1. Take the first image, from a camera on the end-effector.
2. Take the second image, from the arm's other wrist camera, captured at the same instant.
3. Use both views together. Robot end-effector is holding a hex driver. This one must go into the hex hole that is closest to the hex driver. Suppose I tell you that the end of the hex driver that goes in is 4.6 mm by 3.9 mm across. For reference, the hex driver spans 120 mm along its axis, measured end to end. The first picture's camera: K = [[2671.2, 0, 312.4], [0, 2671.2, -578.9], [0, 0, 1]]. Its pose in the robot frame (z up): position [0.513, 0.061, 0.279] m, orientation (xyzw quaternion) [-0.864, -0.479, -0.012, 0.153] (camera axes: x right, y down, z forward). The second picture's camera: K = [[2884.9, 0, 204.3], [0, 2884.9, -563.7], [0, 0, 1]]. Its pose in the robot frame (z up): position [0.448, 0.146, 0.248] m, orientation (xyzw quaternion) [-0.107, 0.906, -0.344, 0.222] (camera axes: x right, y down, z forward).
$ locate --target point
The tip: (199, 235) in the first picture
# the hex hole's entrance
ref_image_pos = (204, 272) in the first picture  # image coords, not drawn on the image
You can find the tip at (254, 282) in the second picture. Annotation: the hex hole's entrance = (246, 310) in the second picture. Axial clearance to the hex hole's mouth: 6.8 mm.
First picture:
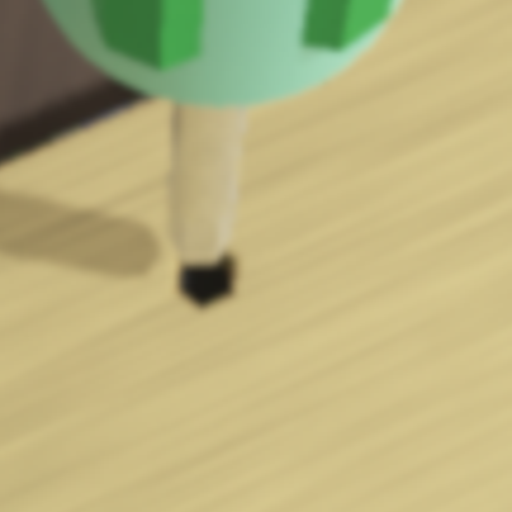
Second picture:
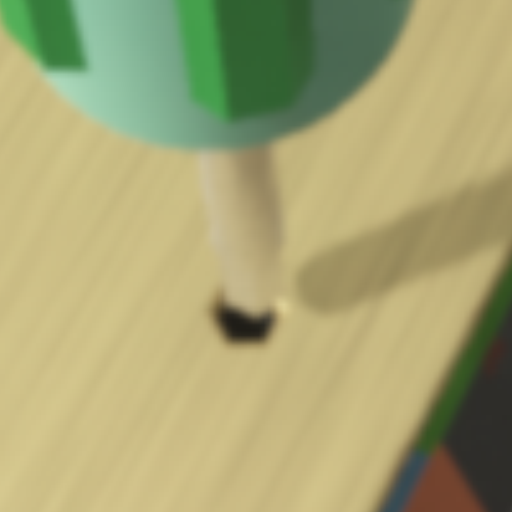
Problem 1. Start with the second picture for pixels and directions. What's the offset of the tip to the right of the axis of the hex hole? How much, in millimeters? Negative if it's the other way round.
+1

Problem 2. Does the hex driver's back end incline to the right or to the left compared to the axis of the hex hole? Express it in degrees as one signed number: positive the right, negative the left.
-2
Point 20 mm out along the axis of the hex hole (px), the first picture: (198, 180)
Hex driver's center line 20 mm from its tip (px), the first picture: (206, 139)
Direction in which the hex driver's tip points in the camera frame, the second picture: [0.05, 0.55, 0.84]
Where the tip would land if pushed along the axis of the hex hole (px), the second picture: (254, 315)
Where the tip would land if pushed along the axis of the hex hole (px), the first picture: (201, 265)
